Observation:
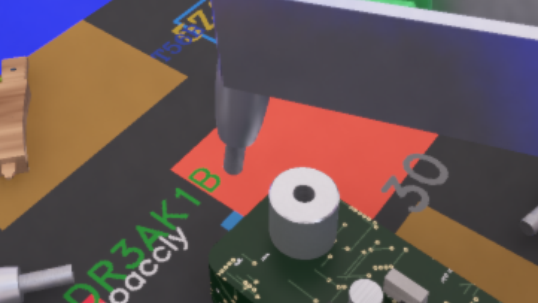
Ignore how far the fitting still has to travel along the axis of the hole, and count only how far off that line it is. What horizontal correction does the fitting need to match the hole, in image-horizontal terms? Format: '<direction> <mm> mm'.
right 17 mm

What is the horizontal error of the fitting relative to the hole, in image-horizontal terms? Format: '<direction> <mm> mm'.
left 17 mm

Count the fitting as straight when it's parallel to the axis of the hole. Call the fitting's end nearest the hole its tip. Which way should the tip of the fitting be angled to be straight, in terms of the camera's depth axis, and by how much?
Toward the camera, 5°

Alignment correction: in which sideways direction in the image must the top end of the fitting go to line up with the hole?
Left

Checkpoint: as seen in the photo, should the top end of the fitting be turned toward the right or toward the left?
left
